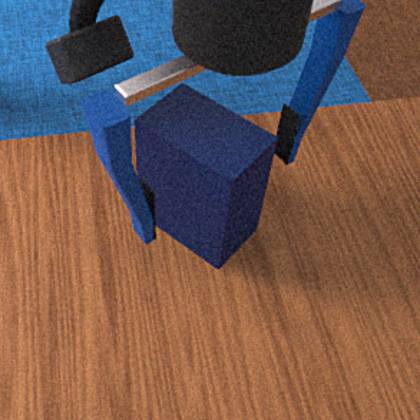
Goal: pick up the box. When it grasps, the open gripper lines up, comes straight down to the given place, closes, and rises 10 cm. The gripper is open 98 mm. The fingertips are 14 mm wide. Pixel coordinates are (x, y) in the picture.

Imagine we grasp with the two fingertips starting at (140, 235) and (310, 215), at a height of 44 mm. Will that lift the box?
No
